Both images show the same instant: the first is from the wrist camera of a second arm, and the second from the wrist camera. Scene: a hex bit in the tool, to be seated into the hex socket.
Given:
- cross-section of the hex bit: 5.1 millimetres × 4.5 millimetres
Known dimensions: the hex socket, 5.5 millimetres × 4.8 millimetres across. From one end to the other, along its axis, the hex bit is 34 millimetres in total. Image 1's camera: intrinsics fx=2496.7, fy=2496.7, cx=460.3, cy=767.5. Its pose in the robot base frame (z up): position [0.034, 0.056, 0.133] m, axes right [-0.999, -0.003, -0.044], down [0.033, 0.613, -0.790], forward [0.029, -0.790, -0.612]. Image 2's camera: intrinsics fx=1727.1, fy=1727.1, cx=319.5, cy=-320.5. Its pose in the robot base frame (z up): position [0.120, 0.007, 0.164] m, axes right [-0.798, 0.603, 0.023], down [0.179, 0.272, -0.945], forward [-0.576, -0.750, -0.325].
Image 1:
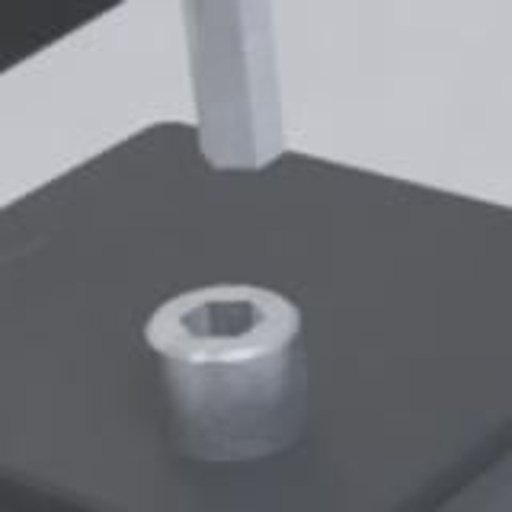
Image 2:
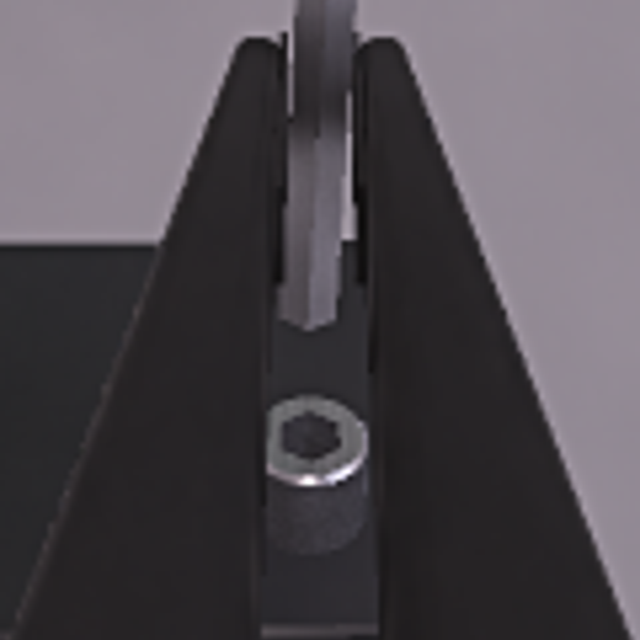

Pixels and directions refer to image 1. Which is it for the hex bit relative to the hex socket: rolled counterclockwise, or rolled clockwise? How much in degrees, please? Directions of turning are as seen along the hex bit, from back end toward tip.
clockwise, 3°

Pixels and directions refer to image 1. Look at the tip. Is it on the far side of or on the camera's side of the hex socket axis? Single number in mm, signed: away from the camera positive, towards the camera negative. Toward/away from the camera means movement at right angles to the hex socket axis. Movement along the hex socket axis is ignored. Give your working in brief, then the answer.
Image 1: tip at (243, 155), hex socket at (222, 318)
Image 2: tip at (307, 310), hex socket at (309, 436)
Let g be the gap along the axis, d the offset away from image 1's camera, and s the offset to the right in image 1
s ≈ 2.3 mm
In image 1 it looks 9.3 mm out along the axis: 0.89 g + 0.46 d = 9.3
In image 2 it looks -0.4 mm across the axis (right is positive): -0.71 d + 0.71 s = -0.4
Solving: g = 9.0 mm, d = 2.9 mm
Answer: +2.9

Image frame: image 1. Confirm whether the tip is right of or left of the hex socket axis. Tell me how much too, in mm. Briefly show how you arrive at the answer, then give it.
Tip at (243, 155), hex socket at (222, 318)
Gap along the axis ≈ 9.0 mm
Pushed straight in, it lands at (257, 292)
Its miss has a component of 38.3 px right
Scale that way ≈ 16.42 px/mm
Offset = 38.3 / 16.42 = 2.3 mm
Answer: right, 2.3 mm

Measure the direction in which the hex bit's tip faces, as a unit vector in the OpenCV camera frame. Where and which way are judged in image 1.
[0.05, 0.76, 0.65]

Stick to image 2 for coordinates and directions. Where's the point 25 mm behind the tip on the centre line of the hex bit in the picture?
(323, 43)

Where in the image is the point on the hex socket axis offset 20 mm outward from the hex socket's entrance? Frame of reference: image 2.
(315, 223)

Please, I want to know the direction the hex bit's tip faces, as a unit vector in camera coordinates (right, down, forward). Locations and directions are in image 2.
[-0.05, 0.93, 0.37]

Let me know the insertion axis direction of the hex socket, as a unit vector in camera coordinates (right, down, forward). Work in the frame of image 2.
[-0.02, 0.95, 0.32]

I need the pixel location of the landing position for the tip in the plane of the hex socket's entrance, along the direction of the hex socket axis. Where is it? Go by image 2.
(305, 401)

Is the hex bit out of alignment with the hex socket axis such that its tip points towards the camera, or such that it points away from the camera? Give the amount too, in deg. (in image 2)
away, 3°

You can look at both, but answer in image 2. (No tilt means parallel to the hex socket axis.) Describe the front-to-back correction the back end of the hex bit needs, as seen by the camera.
Leaning away from the camera
